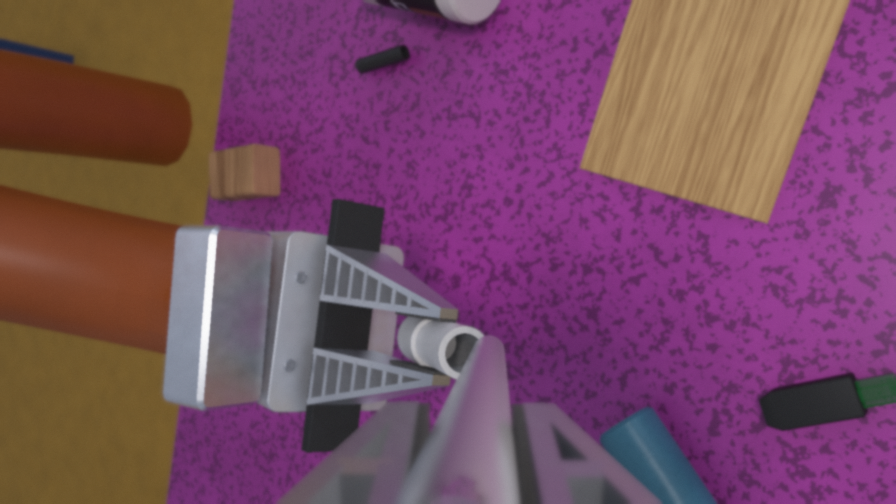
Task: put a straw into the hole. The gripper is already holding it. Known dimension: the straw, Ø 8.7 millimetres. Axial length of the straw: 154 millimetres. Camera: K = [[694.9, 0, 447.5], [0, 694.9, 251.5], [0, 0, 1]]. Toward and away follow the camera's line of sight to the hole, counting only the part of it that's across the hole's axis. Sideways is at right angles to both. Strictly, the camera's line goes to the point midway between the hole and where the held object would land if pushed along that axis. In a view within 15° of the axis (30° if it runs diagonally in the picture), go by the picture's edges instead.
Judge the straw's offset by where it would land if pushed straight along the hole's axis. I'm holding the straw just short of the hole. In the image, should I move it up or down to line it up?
down
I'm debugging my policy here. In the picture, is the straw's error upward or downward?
Upward
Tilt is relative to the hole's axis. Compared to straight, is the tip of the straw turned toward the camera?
No
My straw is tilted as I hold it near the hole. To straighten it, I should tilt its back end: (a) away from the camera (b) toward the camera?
a
